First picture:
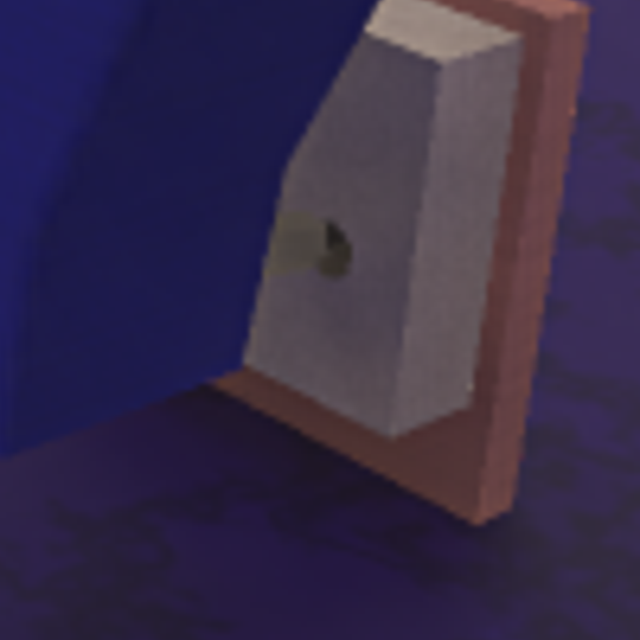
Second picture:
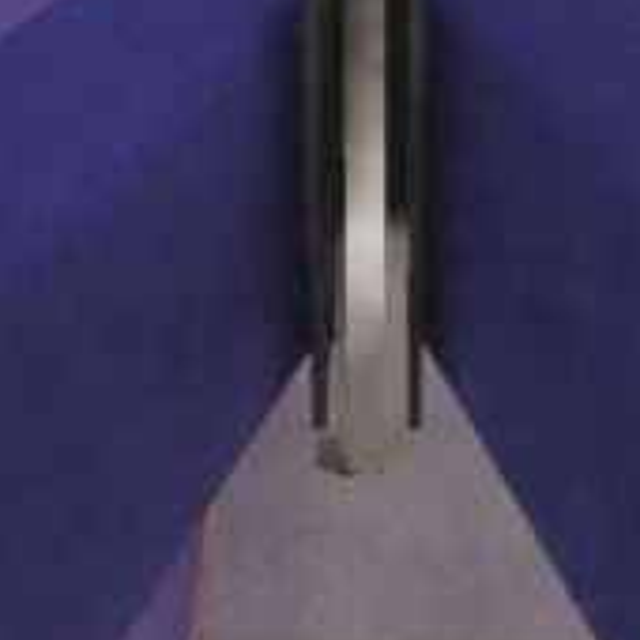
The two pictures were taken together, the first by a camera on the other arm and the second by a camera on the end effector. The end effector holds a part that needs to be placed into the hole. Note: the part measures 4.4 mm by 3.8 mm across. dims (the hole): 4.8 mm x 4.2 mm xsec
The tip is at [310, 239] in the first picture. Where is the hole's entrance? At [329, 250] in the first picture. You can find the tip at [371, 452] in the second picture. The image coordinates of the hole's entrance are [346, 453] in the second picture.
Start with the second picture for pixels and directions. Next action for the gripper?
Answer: Tilt the part's rear end 7.4° away from the camera, pivoting on its tip. Turn it 19.8° clockwise, as seen from its rear end. Shift the part 1.6 mm left. Then guide it straight in.
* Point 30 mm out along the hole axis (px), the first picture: [26, 355]
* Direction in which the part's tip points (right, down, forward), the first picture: [0.73, -0.09, 0.68]
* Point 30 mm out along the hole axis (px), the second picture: [337, 42]
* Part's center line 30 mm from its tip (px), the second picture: [371, 75]
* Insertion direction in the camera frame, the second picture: [0.00, 0.88, 0.48]
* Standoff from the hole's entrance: 0.4 mm
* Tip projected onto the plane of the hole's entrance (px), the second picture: [371, 457]
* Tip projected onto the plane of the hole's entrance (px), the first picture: [313, 238]
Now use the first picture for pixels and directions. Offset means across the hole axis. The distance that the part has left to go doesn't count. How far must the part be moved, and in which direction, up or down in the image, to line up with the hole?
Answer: 1.2 mm down
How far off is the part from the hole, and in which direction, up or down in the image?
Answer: 1.2 mm up
